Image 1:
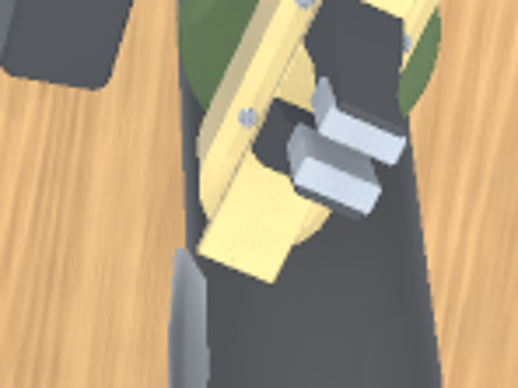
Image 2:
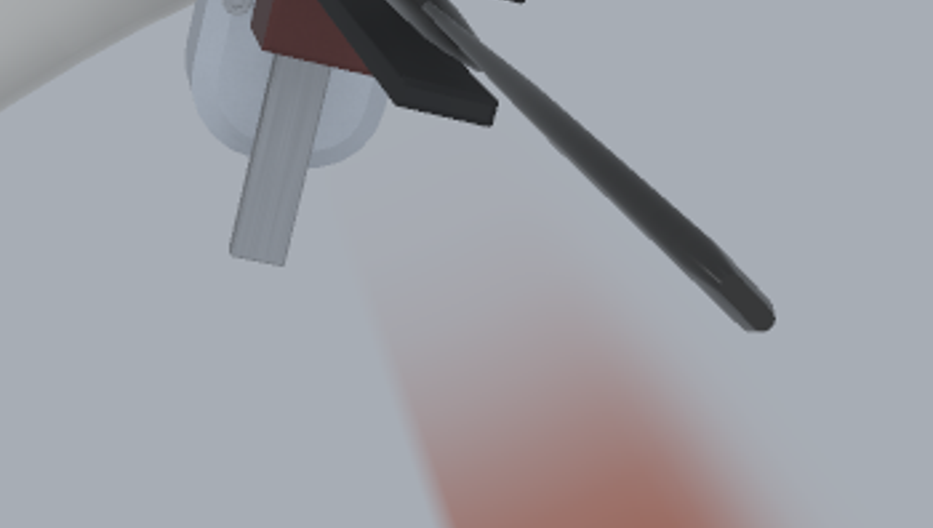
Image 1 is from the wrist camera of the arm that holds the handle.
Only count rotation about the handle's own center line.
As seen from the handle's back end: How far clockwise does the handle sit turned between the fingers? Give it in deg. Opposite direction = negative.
-32
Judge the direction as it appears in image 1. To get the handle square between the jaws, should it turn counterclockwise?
No
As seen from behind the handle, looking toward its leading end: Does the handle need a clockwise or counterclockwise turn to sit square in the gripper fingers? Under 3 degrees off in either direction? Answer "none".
Clockwise
